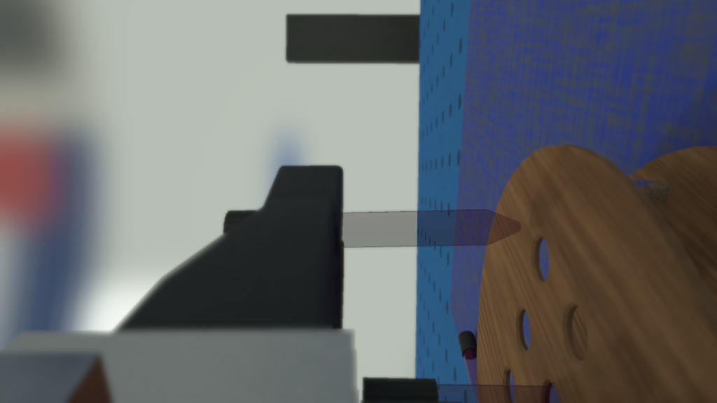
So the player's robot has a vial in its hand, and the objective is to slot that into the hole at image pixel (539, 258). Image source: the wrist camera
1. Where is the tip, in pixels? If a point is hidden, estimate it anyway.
(519, 226)

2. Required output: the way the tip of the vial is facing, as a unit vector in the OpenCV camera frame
[1.00, -0.02, -0.04]

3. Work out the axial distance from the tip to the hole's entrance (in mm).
1.9 mm

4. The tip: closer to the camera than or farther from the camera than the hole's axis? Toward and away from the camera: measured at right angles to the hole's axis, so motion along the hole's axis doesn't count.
farther

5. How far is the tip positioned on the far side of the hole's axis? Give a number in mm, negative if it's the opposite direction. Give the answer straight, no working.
+6.9

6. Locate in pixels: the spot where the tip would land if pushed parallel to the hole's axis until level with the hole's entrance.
(528, 226)

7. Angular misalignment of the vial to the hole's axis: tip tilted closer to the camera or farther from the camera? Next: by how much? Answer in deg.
closer, 1 degree

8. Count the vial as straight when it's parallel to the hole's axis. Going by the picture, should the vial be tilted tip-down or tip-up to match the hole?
tip-down

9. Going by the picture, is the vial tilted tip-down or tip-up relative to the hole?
tip-up

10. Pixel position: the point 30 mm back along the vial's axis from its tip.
(386, 229)
